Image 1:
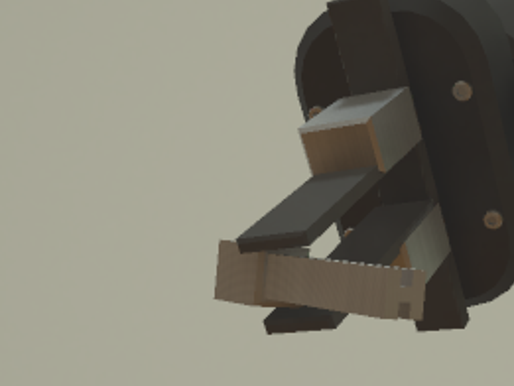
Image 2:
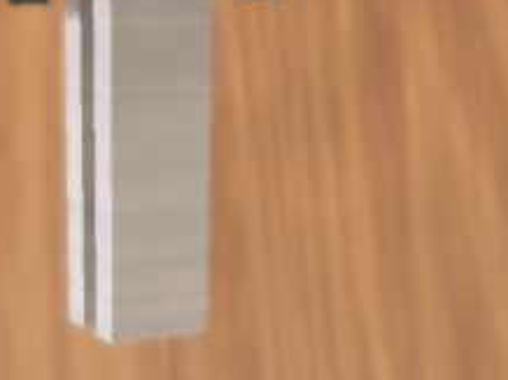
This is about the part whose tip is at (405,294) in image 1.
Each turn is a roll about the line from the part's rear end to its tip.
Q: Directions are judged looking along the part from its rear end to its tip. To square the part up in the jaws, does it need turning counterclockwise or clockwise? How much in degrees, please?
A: clockwise, 27.6°
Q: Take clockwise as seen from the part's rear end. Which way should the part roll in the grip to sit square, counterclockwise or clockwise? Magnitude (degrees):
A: clockwise, 27.6°
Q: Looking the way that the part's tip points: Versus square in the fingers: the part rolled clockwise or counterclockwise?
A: counterclockwise
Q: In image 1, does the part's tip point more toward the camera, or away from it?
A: toward
